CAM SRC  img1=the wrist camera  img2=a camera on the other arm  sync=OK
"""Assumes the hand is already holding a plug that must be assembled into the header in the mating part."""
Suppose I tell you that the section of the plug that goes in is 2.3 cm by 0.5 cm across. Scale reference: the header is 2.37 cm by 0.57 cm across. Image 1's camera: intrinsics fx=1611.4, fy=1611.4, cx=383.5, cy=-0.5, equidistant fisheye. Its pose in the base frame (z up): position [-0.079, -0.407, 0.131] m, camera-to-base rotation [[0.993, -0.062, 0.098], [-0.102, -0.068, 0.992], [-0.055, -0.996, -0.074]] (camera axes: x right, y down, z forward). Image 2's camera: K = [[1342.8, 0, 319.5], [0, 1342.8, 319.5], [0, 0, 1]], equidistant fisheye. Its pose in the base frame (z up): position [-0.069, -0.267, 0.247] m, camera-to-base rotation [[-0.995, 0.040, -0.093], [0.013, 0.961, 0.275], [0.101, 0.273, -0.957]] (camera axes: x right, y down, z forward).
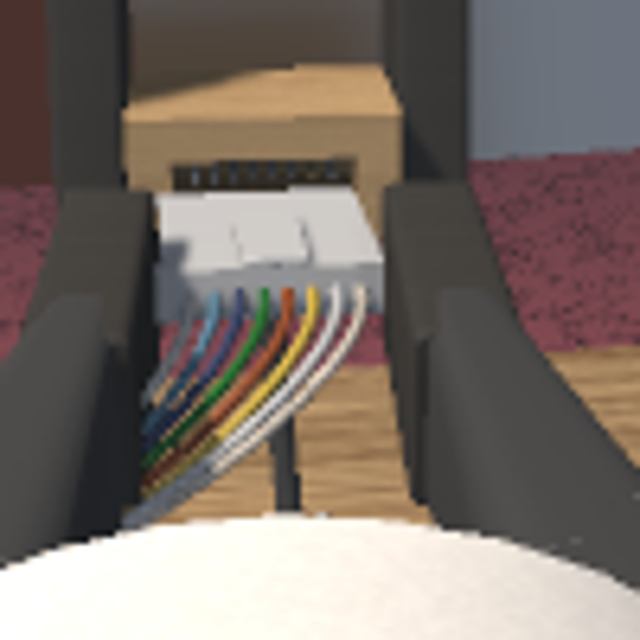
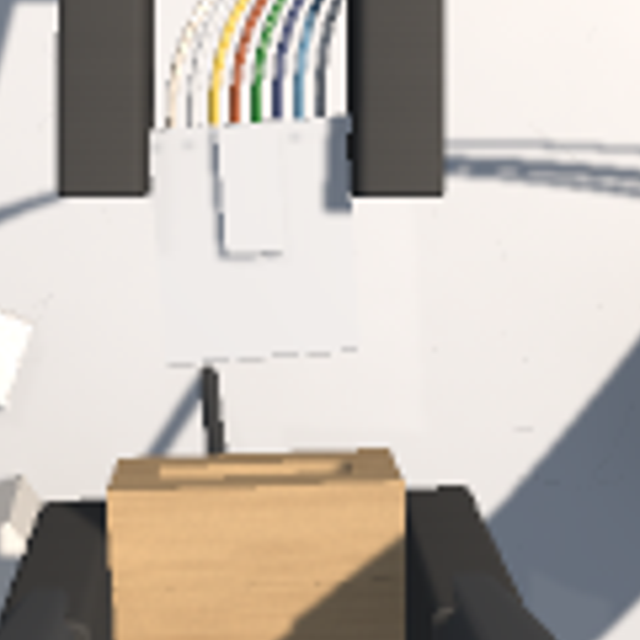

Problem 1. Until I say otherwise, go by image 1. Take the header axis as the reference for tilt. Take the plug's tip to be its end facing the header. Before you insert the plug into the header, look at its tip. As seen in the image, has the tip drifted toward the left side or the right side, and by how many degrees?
The left side, 3 degrees
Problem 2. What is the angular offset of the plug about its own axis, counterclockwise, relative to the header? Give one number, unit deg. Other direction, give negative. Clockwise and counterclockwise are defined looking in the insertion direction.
0
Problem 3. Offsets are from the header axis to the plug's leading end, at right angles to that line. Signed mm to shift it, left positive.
-1.5 mm
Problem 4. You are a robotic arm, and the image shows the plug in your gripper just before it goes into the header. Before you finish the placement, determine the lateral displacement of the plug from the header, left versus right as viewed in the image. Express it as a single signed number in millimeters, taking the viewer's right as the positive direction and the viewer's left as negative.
-1.5 mm
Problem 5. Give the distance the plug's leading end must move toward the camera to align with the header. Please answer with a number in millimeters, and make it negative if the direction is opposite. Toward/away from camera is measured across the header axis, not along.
-1.4
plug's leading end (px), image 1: [255, 211]
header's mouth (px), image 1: [264, 181]
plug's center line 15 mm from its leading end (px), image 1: [265, 252]
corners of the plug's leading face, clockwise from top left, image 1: [157, 194], [351, 186], [351, 226], [159, 234]
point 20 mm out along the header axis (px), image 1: [271, 237]
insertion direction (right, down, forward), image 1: [-0.11, -0.21, 0.97]
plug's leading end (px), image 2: [263, 355]
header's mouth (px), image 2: [254, 469]
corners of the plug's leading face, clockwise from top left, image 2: [169, 358], [357, 343], [360, 351], [166, 366]
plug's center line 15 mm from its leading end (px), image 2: [253, 230]
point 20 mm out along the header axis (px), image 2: [248, 307]
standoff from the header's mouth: 14.4 mm
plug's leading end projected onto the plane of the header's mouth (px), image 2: [267, 471]
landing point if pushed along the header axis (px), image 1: [251, 172]
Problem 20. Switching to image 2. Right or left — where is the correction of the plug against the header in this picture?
Left
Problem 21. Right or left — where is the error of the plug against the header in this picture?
Right
